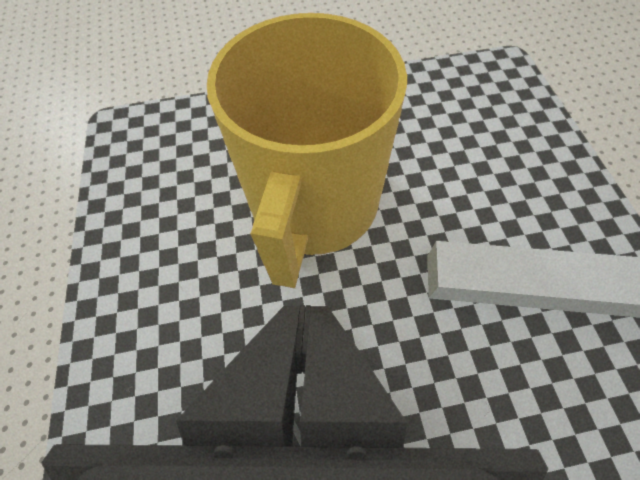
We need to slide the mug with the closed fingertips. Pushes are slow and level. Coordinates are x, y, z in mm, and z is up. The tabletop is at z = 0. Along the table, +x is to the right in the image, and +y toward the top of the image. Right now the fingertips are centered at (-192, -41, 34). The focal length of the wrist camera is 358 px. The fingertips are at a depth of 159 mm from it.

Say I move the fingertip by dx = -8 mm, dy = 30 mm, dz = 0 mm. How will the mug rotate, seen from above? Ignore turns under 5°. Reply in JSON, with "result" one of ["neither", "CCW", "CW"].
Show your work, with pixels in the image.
The push goes from (306, 314) to (290, 253).
In the image, it goes mostly up.
The center of mass is at (309, 165). Projected to the push's height, it's at (309, 170).
The push's line passes left of the center of mass.
Pushing up, left of the center of mass, turns it clockwise.
Answer: {"result": "CW"}

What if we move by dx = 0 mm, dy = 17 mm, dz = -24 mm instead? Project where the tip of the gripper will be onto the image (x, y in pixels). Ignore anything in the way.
(309, 293)

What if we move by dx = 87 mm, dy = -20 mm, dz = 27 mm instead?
(551, 351)

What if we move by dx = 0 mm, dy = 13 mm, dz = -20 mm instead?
(308, 300)
